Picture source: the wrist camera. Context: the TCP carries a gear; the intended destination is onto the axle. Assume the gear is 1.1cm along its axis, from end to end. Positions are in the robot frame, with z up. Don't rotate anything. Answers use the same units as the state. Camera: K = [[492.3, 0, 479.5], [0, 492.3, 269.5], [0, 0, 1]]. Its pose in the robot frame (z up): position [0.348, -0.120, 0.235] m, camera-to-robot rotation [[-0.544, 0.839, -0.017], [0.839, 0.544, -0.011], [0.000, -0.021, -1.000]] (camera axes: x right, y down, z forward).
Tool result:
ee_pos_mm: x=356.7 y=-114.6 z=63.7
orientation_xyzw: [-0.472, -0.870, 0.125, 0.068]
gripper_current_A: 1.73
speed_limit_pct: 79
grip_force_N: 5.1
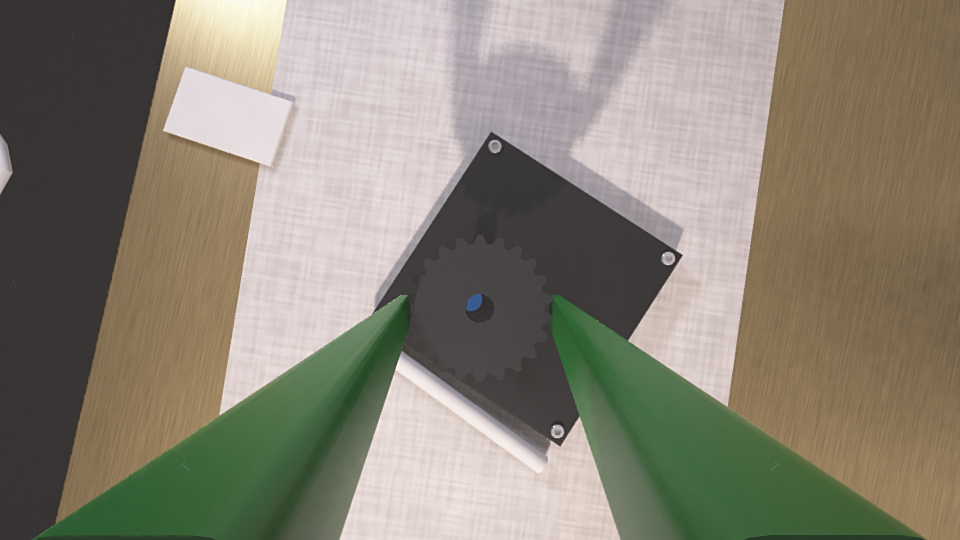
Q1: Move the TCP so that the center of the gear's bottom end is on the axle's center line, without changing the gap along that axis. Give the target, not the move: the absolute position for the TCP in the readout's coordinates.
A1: x=357.1 y=-118.7 z=63.7
